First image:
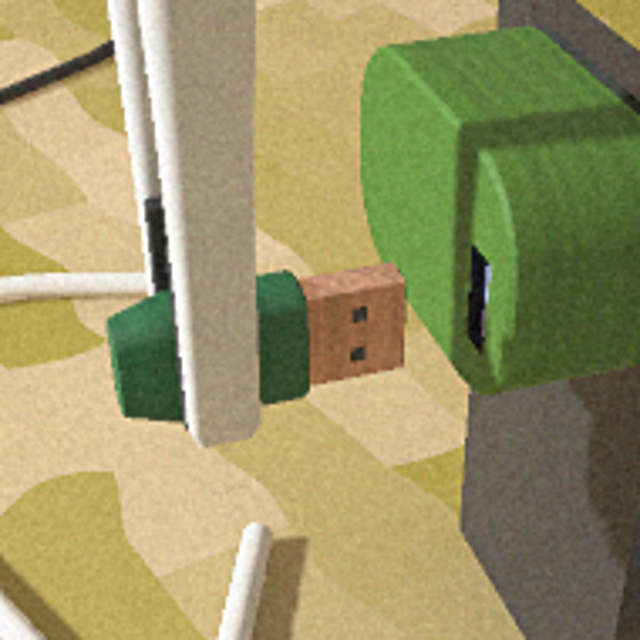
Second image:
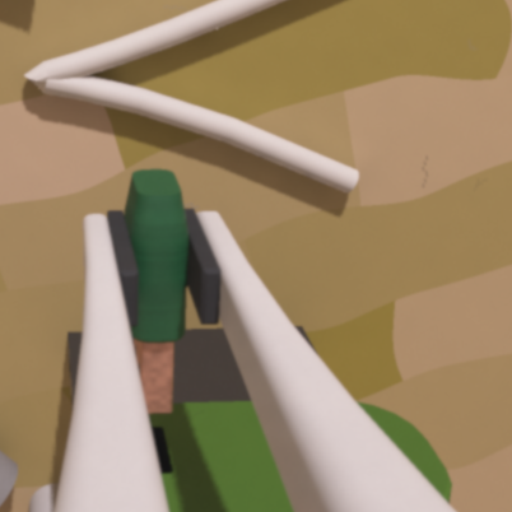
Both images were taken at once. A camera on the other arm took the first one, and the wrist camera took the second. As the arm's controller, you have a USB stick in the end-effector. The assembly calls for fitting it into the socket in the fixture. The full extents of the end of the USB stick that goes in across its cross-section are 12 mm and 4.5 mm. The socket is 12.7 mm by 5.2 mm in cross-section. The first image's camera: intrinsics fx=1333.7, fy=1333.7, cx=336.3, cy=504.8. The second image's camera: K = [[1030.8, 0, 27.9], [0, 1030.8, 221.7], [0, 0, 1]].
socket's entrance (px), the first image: (477, 300)
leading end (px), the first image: (398, 315)
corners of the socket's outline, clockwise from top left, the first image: (472, 242), (490, 264), (482, 357), (466, 334)
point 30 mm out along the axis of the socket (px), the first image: (230, 347)
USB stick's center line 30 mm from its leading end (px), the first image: (143, 363)
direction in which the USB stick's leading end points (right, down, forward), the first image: [0.95, -0.21, 0.24]
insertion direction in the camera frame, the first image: [0.95, -0.21, 0.24]
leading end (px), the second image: (152, 392)
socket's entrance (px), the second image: (151, 449)
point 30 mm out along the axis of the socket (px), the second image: (154, 269)
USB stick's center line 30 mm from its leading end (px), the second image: (155, 203)
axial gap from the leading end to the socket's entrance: 10 mm
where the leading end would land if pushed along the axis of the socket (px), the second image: (151, 449)
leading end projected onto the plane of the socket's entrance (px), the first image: (477, 300)
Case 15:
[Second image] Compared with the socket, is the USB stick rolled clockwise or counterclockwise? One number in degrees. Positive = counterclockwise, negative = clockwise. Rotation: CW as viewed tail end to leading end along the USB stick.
0
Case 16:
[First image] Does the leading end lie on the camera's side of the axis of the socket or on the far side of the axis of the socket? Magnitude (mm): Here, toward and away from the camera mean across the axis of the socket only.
0 mm
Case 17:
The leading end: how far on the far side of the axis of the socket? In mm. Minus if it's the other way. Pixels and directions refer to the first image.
0
